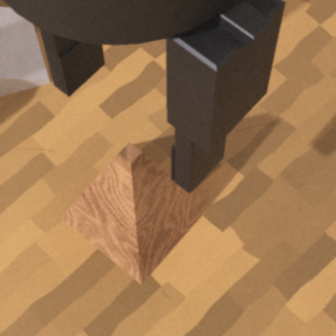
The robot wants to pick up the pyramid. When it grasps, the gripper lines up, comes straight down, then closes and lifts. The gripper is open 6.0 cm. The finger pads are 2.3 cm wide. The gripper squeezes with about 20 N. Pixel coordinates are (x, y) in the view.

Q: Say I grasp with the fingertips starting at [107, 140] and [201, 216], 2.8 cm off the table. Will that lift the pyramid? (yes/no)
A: yes
